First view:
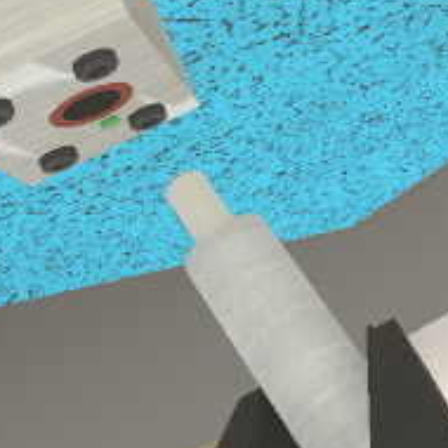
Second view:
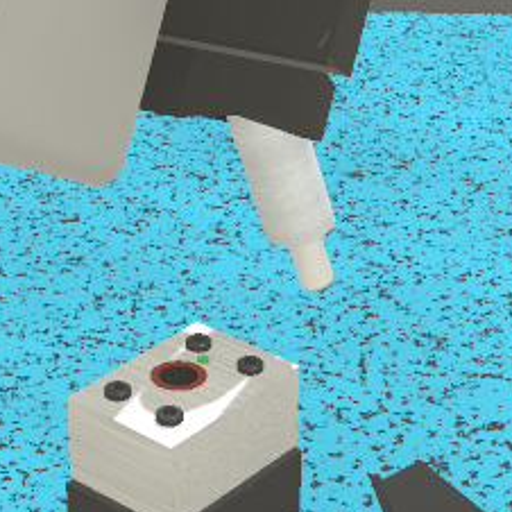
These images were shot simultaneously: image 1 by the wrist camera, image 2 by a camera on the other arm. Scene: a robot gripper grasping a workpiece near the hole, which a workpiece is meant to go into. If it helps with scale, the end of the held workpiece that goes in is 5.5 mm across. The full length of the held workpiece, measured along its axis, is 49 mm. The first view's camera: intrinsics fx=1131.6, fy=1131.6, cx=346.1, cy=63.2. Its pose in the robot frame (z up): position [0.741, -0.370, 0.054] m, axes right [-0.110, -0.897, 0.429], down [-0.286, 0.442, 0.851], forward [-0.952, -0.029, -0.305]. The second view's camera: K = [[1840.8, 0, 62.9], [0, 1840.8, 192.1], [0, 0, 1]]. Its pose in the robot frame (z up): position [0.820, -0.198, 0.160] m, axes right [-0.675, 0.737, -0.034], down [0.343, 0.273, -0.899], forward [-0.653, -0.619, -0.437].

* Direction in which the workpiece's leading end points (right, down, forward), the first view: [-0.56, -0.67, 0.49]
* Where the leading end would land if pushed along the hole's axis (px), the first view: (179, 176)
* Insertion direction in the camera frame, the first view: [-0.43, -0.85, 0.30]
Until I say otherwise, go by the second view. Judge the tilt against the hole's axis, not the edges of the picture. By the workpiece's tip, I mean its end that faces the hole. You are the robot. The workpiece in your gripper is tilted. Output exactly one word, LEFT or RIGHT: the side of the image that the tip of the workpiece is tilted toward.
RIGHT
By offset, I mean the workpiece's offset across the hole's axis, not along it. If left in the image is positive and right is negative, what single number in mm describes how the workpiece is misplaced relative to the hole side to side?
-21.5 mm
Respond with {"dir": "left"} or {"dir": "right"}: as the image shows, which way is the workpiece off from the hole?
{"dir": "right"}
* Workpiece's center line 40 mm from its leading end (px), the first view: (359, 442)
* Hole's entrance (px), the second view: (178, 375)
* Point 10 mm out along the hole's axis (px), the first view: (129, 196)
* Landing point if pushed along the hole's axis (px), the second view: (318, 287)
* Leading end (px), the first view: (181, 181)
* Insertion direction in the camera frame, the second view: [0.03, 0.90, 0.44]
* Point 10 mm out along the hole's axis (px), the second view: (178, 317)
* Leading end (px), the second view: (318, 283)
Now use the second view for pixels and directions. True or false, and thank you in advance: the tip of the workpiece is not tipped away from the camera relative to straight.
False
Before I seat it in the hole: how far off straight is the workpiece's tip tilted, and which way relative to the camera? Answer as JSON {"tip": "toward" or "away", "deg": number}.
{"tip": "away", "deg": 3}
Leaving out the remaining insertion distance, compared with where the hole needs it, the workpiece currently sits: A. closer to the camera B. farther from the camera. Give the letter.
B
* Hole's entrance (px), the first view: (91, 105)
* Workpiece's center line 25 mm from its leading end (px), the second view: (276, 153)
